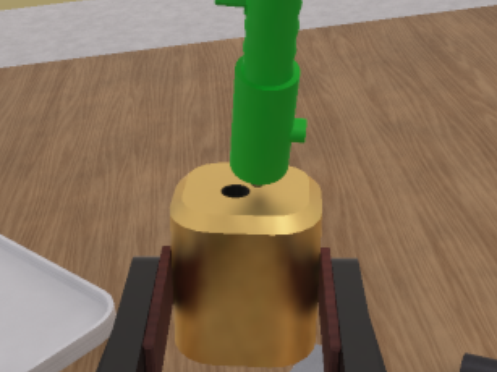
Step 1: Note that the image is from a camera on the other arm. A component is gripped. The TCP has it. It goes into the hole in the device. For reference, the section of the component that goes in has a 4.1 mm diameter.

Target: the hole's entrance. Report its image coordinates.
(235, 191)
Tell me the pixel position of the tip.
(257, 182)
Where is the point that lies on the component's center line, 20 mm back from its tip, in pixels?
(265, 92)
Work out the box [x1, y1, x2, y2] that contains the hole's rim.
[222, 184, 249, 197]
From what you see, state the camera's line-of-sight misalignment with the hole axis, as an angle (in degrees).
62.3
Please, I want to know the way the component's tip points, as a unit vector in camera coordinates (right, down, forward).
[-0.07, 0.70, 0.71]
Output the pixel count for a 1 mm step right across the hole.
5.9
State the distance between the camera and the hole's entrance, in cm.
13.9 cm
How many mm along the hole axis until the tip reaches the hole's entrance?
1.2 mm
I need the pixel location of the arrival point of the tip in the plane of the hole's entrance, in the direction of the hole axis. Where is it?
(257, 189)
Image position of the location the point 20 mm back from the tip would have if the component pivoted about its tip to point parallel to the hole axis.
(258, 70)
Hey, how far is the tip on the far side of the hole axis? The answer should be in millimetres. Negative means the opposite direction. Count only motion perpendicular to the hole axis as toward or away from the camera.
+0.7
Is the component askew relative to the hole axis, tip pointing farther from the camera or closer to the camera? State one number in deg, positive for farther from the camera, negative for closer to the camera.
+19.4
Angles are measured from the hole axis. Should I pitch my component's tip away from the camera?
No.
